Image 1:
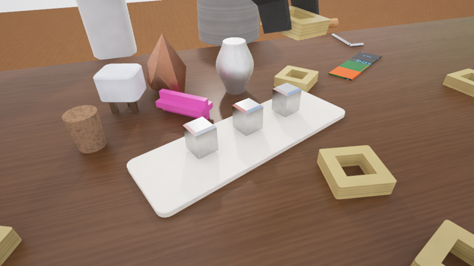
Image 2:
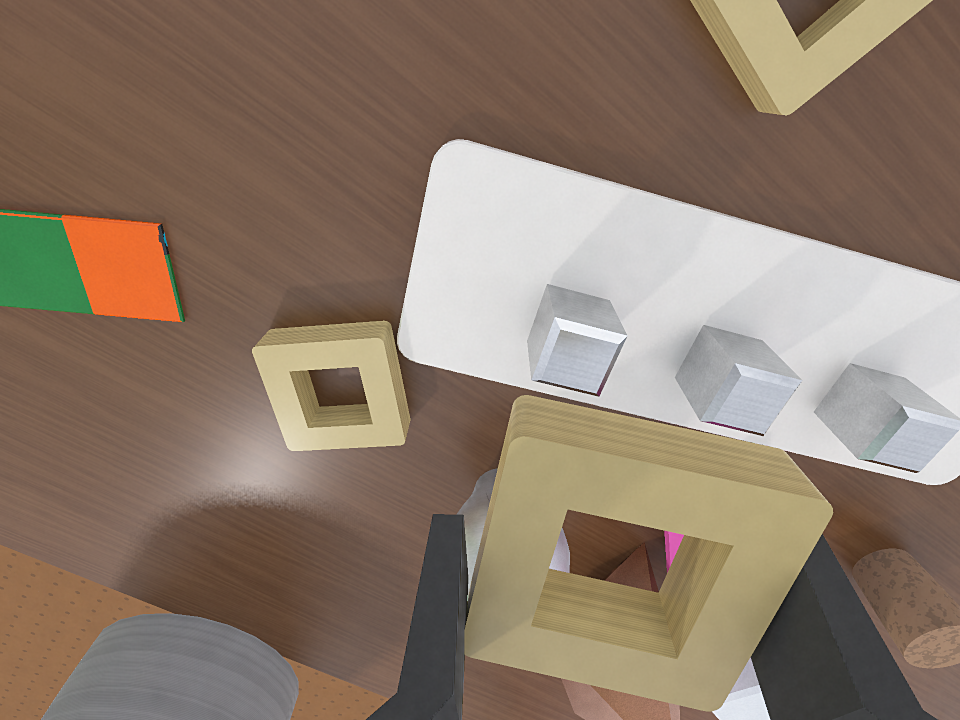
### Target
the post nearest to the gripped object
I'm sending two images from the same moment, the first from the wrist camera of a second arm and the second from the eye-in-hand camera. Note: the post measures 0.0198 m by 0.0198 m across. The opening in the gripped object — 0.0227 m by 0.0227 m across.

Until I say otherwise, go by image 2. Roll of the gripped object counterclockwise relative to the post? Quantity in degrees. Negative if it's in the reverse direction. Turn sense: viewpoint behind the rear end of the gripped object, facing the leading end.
+5
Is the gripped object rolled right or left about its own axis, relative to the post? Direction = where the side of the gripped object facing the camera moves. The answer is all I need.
Left
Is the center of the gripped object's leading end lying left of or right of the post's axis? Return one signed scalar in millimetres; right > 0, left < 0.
-2.0
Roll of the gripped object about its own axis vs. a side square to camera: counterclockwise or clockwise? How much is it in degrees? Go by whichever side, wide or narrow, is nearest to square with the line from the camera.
Clockwise, 25°
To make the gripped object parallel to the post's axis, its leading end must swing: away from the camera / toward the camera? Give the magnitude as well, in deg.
Toward, 9°
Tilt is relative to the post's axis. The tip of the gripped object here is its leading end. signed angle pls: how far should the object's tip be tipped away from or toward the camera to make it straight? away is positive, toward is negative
-9°
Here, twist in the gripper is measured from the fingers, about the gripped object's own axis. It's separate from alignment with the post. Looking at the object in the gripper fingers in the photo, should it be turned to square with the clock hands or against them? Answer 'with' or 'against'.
against
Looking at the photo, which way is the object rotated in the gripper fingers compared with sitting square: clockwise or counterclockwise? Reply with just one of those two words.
clockwise
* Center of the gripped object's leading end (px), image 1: [293, 29]
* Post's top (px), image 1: [287, 87]
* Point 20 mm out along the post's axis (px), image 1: [289, 68]
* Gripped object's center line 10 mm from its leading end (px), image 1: [296, 17]
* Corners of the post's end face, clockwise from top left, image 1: [275, 87], [287, 82], [298, 88], [287, 92]
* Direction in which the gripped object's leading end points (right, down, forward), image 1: [-0.13, 0.79, 0.60]
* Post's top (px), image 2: [579, 362]
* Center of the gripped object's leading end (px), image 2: [613, 528]
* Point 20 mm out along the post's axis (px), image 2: [591, 406]
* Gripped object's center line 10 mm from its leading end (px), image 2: [622, 574]
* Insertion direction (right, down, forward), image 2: [0.03, -0.50, 0.87]
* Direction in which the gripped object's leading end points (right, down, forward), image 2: [0.11, -0.37, 0.92]
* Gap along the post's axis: 54.7 mm
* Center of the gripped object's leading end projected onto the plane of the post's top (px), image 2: [571, 363]
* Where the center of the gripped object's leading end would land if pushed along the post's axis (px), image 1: [287, 86]
